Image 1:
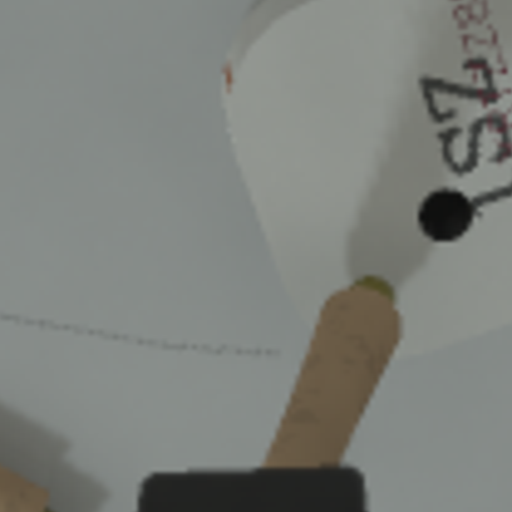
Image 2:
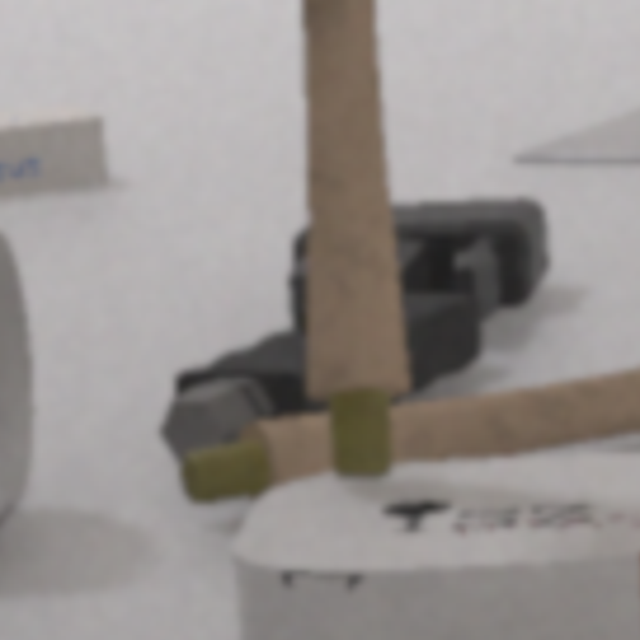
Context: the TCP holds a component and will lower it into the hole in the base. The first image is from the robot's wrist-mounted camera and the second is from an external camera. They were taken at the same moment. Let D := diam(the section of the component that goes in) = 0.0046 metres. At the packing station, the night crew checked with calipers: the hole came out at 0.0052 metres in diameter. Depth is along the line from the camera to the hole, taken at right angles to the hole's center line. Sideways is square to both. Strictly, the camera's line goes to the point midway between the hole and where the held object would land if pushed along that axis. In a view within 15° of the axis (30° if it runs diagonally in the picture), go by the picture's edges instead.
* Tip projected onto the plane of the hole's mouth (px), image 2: x=363, y=486
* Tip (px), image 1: x=373, y=295
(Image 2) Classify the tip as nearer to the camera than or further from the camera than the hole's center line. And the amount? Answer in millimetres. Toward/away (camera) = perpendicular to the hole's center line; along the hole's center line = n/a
Further, 9.3 mm
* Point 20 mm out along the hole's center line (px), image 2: x=395, y=237
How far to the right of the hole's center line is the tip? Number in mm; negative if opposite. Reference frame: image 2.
-3.7
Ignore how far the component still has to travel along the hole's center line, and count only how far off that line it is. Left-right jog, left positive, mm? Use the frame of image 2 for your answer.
-3.7 mm
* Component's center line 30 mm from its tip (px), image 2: x=342, y=80
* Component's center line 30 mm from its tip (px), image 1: x=305, y=454
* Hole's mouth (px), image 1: x=445, y=215
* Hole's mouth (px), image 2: x=416, y=508
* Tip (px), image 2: x=363, y=476
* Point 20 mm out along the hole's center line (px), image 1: x=483, y=285
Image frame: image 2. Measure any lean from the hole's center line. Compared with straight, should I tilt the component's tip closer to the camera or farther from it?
Farther from the camera.
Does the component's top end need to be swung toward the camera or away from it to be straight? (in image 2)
The top end needs to be swung toward the camera.
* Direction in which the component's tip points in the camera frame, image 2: [0.06, 1.00, -0.06]
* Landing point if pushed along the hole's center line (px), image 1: x=372, y=292
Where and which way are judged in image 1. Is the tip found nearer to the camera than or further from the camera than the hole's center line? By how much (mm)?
Further, 3.9 mm
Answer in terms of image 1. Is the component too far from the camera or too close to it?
Too far from the camera, by 3.9 mm.
